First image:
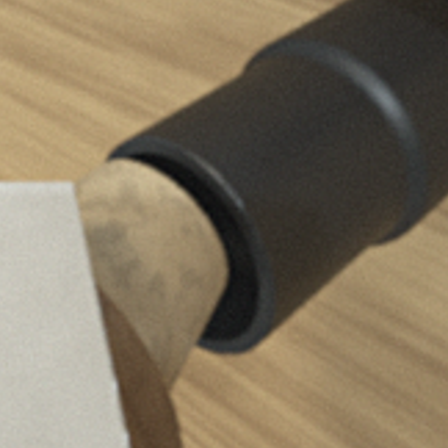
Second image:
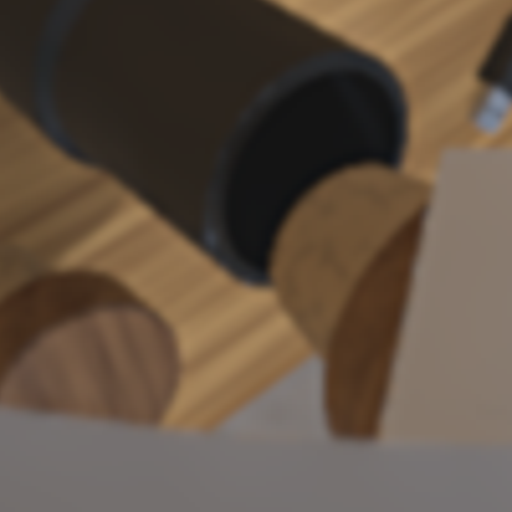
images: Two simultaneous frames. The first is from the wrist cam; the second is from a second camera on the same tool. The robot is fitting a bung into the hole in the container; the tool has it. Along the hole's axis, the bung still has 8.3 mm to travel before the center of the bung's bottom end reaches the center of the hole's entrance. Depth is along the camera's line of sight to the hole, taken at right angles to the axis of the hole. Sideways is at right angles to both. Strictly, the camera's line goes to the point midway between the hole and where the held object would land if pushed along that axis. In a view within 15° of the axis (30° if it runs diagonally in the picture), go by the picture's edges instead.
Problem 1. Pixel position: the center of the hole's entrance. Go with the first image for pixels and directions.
(177, 245)
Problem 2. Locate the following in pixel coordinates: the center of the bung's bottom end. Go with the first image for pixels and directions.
(154, 231)
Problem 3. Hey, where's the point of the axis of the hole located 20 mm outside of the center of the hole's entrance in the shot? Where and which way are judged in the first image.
(94, 304)
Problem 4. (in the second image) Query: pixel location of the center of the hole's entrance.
(316, 175)
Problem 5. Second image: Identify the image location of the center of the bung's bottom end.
(351, 251)
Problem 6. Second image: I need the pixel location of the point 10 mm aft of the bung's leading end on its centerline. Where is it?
(393, 280)
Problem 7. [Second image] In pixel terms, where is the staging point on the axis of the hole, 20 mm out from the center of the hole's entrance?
(415, 238)
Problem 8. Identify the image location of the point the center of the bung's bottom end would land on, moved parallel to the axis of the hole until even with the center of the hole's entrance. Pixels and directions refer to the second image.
(313, 225)
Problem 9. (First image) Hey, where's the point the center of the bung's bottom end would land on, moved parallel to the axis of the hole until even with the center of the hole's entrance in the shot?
(187, 208)
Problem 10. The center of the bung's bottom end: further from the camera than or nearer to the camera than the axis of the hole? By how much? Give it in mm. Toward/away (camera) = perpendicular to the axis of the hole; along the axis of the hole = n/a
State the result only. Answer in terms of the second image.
further, 6 mm
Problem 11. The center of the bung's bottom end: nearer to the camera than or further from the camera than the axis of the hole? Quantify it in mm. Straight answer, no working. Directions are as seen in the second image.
further, 6 mm
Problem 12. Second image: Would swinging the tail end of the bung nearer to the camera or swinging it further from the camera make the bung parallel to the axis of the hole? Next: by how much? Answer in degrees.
further, 11 degrees
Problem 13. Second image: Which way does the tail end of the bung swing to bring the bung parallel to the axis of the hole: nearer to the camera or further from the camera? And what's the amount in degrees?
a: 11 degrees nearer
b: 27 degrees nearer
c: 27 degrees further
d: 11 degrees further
d
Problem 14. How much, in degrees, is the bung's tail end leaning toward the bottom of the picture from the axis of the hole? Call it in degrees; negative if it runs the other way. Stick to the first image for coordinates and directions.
11
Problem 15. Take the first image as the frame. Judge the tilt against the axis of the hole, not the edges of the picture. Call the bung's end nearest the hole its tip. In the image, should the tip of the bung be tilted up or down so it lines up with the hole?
down
